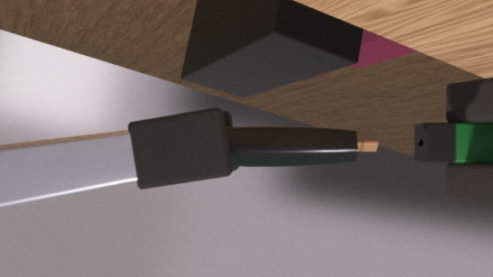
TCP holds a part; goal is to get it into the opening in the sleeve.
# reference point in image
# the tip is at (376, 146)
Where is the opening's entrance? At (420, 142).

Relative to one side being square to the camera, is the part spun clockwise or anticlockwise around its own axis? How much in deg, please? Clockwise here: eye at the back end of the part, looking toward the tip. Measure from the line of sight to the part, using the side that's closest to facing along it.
Can't tell exactly from this view: somewhere between 13 degrees anticlockwise and 41 degrees anticlockwise. I'd look again from closer, or from another side.
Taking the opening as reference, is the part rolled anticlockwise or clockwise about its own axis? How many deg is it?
Can't tell exactly from this view: somewhere between 19 degrees anticlockwise and 47 degrees anticlockwise. I'd look again from closer, or from another side.
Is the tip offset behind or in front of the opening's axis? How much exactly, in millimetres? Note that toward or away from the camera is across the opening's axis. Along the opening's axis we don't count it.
In front, 3.6 mm
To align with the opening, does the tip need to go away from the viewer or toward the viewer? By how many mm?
Away, 3.6 mm
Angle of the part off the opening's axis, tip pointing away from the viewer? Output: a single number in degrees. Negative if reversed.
0
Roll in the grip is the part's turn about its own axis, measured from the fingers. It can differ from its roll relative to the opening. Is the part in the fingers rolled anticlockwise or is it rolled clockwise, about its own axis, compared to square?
Anticlockwise
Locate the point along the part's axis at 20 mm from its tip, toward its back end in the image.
(284, 146)
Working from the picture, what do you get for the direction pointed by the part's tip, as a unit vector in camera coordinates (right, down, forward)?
[0.99, -0.01, -0.13]
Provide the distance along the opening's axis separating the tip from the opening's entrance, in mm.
10.0 mm
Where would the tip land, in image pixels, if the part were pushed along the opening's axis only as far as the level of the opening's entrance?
(424, 146)
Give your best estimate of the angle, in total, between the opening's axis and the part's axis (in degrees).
0 degrees
